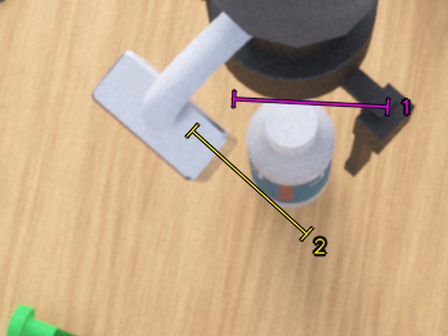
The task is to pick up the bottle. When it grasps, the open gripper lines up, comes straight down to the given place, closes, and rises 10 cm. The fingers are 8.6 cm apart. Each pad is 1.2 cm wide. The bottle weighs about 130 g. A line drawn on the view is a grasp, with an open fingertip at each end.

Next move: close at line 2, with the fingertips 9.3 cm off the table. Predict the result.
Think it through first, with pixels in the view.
Open fingertips: [192, 130] and [306, 233]
Way in: clear.
Between the pads: nothing. They close 1.4 cm to the side of it.
Answer: The fingers miss it, and close on air.
